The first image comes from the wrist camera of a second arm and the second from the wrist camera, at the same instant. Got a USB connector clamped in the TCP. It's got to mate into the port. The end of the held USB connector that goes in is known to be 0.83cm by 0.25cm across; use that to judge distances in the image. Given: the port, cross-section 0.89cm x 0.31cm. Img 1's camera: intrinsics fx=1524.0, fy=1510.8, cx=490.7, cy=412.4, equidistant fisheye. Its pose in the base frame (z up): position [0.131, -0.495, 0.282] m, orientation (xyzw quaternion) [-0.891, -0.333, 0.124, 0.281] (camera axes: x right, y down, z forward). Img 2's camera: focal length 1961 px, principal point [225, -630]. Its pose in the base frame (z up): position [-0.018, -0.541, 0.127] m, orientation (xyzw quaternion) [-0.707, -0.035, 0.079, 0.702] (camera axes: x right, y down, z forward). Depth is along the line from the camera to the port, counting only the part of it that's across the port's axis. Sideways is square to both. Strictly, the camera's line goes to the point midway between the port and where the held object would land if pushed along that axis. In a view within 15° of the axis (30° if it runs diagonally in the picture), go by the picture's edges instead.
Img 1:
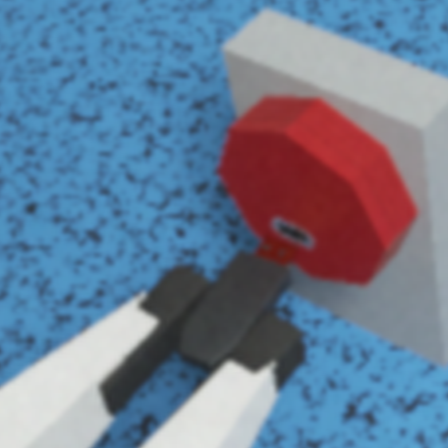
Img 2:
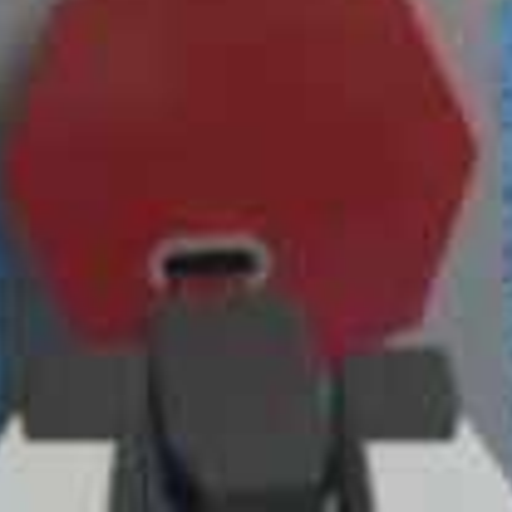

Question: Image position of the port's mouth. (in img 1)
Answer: [292, 232]

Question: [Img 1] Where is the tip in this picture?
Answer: [282, 243]

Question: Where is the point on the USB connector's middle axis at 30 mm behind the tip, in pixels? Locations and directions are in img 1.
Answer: [209, 343]

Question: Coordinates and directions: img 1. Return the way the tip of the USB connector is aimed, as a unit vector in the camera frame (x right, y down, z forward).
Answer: [0.43, -0.74, 0.51]

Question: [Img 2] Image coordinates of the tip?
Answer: [207, 286]

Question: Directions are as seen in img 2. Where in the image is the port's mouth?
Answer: [209, 265]

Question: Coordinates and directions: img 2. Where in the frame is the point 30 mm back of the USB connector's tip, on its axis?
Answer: [251, 470]

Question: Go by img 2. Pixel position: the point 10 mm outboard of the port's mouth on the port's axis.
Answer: [208, 318]

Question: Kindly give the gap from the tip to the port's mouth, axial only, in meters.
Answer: 0.0036 m

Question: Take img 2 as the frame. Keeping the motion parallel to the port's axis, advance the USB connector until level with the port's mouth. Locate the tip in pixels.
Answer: [207, 268]

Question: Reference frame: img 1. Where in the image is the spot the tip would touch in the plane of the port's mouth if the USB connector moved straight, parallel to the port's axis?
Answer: [292, 233]

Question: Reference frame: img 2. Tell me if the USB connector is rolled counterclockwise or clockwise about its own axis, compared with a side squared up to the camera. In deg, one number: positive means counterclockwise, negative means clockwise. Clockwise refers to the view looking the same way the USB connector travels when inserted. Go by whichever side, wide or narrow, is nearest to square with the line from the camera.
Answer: -13

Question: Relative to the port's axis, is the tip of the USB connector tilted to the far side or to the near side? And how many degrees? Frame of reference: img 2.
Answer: 0 degrees

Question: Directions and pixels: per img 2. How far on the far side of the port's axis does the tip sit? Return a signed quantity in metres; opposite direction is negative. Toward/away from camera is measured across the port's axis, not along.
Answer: 0.0002

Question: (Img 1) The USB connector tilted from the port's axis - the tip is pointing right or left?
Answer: Left

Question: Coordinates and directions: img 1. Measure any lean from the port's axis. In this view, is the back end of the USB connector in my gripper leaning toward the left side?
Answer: No

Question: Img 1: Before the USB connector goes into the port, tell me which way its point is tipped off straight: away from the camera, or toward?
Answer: Away

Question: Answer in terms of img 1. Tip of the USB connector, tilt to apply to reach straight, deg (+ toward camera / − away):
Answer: 4°
